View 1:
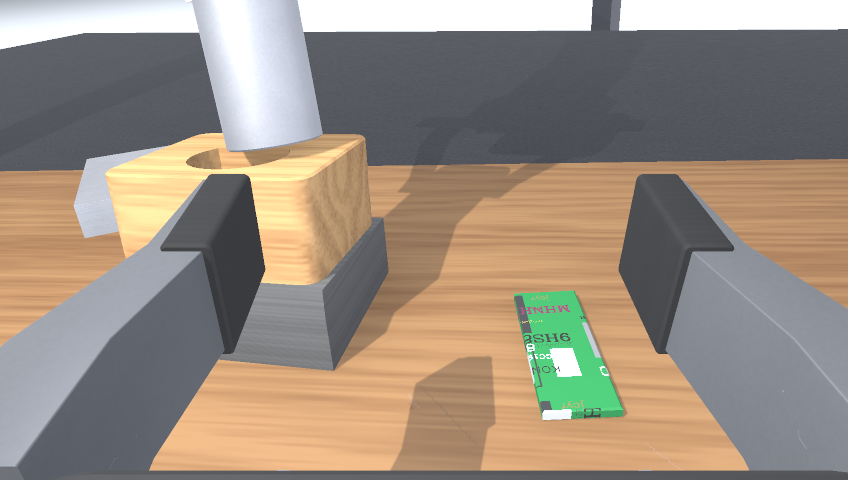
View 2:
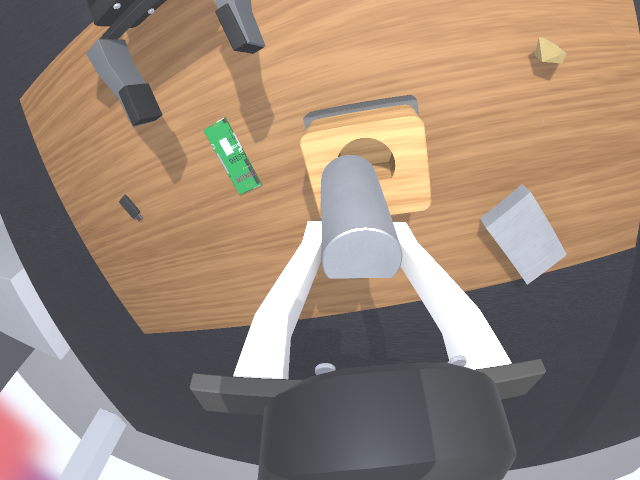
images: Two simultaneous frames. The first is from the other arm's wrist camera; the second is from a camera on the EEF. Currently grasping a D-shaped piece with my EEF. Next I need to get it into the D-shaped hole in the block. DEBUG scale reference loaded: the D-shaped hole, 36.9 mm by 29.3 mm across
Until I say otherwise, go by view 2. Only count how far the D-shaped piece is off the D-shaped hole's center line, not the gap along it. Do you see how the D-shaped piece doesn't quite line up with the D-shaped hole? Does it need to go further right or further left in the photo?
It needs to go further right.
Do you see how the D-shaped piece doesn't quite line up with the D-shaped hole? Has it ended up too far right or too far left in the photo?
It's ended up too far left.
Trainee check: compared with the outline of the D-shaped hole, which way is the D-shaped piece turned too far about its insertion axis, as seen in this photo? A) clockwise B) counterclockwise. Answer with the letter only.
A
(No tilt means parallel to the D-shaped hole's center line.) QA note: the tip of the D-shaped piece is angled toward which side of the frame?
Left
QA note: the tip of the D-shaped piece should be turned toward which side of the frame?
Right
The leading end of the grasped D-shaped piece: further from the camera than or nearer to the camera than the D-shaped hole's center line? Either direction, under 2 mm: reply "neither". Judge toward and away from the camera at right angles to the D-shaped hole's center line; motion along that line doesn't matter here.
Further
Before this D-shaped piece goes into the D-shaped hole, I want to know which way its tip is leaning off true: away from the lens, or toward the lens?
Toward the lens
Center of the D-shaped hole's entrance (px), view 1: [239, 155]
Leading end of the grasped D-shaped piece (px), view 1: [275, 142]
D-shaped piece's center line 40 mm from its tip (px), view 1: [251, 29]
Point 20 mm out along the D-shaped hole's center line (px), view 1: [230, 100]
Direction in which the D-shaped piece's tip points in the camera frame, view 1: [0.14, 0.95, 0.29]
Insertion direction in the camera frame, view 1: [0.04, 0.93, 0.37]
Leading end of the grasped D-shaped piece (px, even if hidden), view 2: [349, 180]
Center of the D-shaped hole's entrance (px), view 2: [365, 165]
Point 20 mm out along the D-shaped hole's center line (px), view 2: [366, 178]
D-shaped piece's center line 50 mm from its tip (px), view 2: [356, 224]
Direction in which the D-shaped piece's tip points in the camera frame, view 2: [0.00, -0.60, 0.80]
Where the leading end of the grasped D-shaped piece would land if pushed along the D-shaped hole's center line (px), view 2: [349, 178]
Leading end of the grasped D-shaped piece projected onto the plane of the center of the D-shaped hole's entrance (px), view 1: [276, 151]
